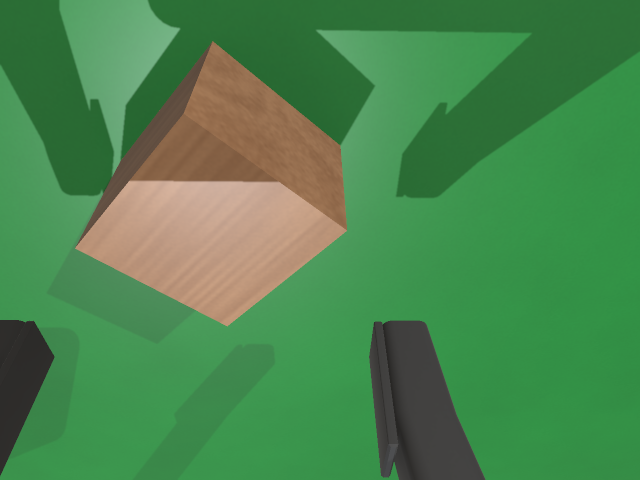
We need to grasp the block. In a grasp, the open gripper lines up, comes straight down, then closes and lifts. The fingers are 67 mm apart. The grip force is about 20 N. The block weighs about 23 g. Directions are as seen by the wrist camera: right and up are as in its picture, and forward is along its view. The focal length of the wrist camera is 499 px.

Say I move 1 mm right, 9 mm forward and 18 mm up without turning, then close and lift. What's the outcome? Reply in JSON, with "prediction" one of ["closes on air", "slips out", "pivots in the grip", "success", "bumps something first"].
{"prediction": "slips out"}

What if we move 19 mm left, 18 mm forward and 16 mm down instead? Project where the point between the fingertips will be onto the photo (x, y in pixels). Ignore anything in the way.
[149, 390]
